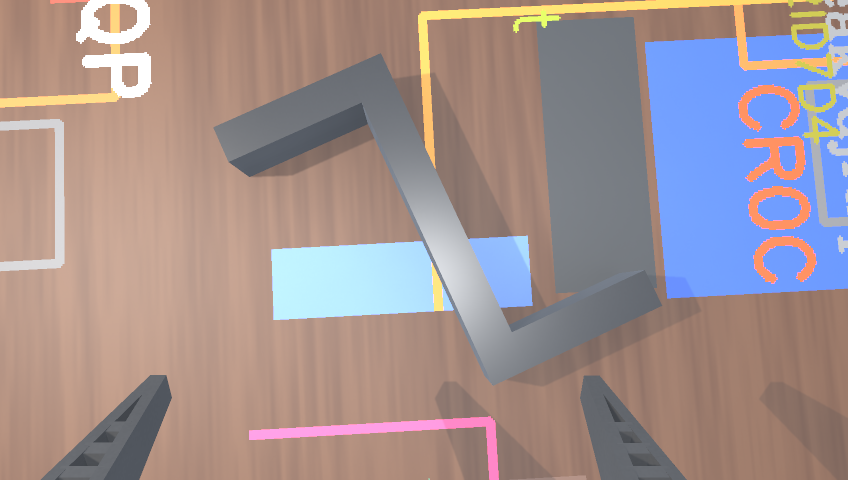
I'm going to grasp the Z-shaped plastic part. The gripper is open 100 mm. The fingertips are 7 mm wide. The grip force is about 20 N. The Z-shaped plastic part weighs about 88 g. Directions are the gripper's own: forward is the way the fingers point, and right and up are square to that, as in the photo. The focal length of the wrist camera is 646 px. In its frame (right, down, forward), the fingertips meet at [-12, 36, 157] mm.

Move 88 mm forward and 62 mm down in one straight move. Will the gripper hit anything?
Yes
